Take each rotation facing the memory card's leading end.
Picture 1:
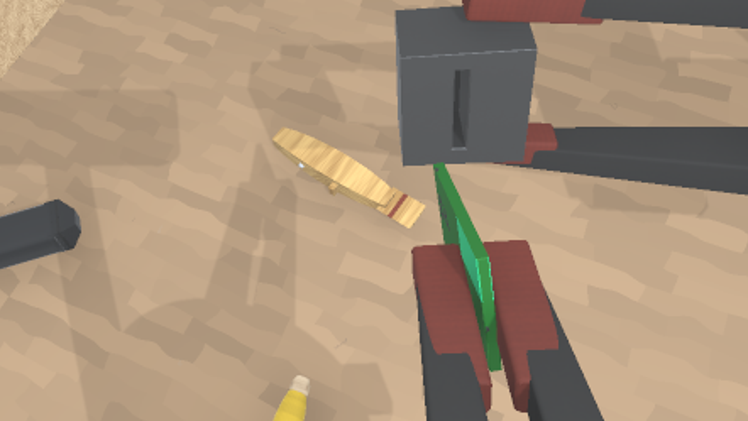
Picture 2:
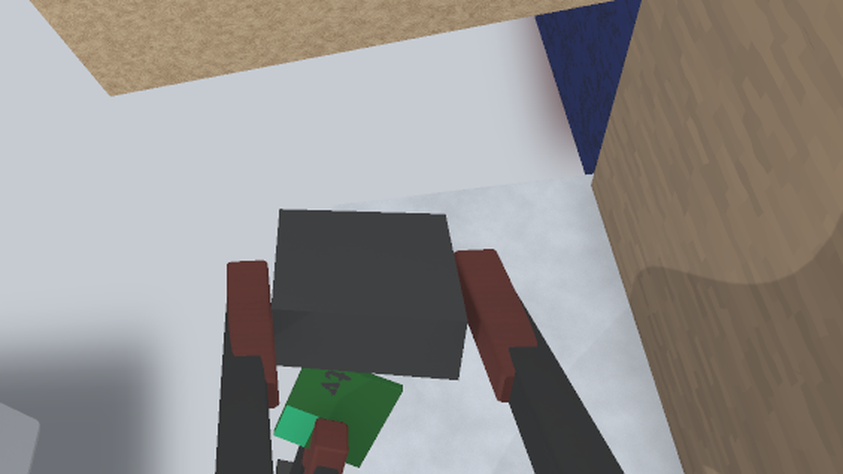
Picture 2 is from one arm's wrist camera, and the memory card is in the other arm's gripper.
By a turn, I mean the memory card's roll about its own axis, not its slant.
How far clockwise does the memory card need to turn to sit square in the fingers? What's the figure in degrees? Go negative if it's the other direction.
-5
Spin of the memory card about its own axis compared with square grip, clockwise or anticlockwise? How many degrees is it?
Clockwise, 5 degrees
